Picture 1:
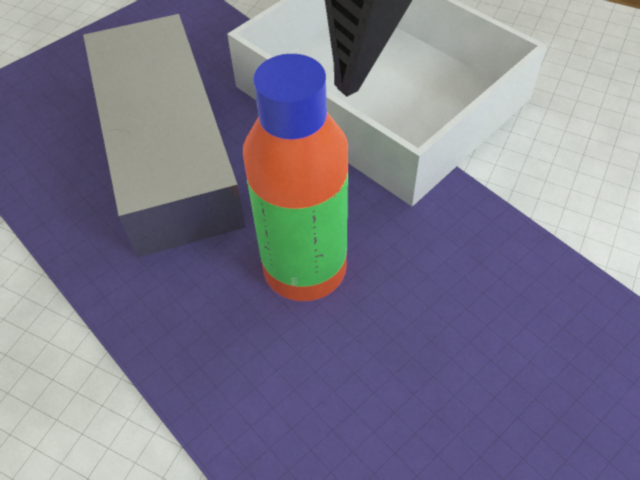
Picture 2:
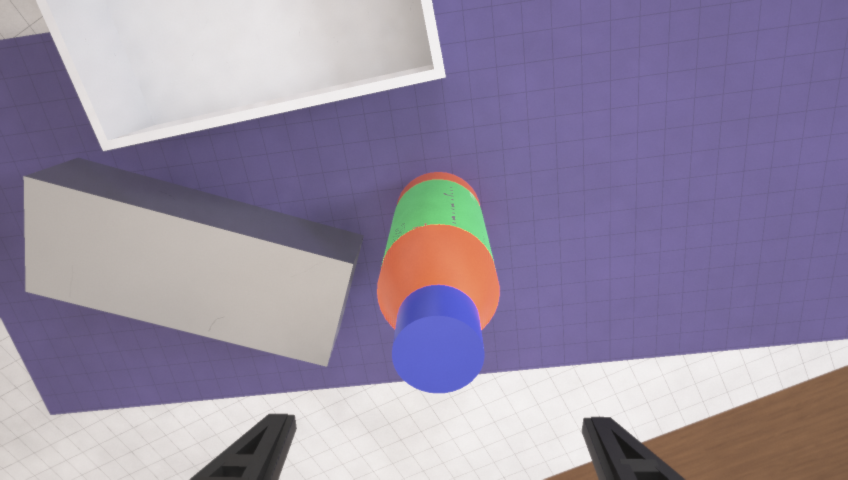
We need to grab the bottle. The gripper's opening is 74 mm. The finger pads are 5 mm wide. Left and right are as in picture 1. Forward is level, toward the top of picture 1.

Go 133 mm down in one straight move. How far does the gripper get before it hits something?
About 103 mm
